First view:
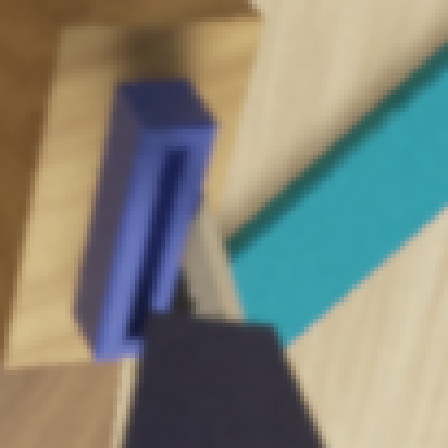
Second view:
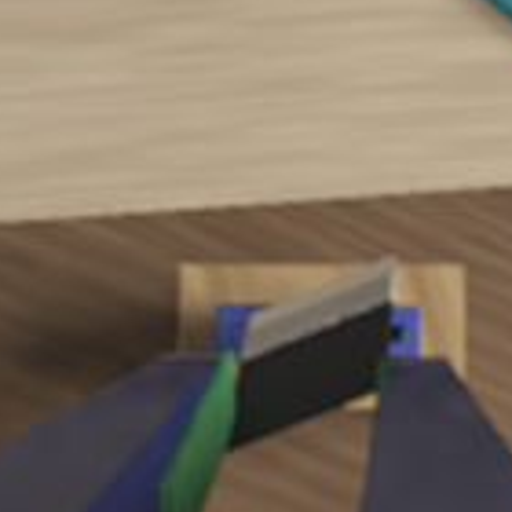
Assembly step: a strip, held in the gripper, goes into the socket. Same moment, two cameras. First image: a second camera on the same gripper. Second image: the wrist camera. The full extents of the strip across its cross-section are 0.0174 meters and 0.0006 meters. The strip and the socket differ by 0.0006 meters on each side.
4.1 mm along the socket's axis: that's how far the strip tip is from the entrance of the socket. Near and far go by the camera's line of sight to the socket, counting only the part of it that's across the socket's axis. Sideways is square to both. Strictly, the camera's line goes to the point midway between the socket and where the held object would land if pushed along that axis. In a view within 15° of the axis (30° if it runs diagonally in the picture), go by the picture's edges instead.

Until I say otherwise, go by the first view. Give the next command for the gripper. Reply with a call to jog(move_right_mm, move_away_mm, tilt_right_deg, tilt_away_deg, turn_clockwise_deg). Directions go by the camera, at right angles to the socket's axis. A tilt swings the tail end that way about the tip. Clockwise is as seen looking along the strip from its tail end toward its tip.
jog(-3.4, -3.5, 25, 19, 25)

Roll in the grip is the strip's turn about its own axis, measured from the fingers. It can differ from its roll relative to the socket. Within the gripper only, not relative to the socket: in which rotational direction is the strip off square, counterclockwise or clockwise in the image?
Counterclockwise

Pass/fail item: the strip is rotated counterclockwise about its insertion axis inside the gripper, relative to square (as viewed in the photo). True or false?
True
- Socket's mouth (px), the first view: [156, 248]
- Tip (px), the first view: [230, 285]
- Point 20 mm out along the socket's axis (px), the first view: [256, 420]
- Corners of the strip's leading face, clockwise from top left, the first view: [199, 193], [207, 192], [258, 372], [251, 372]
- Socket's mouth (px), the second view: [317, 332]
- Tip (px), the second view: [324, 286]
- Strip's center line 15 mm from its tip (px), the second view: [312, 355]
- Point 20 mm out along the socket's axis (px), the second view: [302, 322]
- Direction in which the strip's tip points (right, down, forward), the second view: [0.00, -0.31, 0.95]
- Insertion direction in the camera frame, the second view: [-0.01, 0.23, 0.97]
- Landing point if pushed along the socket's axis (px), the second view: [326, 289]
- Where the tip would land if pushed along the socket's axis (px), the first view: [210, 252]

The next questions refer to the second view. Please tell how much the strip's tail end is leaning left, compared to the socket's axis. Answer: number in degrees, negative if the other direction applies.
+0.7
